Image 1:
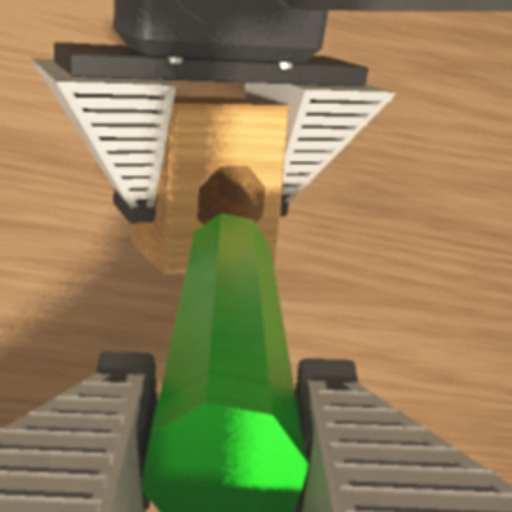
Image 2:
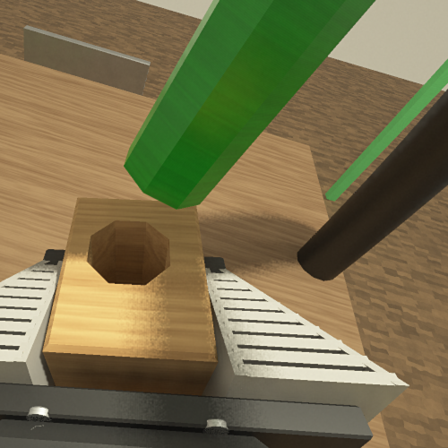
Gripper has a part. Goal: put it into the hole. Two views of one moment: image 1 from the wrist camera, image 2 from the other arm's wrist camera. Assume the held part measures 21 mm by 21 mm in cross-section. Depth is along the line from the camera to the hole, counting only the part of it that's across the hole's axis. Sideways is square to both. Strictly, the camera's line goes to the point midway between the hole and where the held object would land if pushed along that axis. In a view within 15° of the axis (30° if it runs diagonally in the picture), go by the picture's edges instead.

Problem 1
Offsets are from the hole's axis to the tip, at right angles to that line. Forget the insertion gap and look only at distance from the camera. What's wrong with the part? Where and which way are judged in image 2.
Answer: Too far from the camera.
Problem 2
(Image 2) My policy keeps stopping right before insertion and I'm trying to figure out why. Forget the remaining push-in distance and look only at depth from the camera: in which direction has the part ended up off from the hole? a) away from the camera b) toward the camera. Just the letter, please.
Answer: a
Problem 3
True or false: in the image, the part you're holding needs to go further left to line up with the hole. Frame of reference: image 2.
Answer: True
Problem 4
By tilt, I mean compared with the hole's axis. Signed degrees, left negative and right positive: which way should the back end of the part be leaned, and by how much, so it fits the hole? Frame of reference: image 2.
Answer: -25°
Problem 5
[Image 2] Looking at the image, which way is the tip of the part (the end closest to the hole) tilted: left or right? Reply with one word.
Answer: left
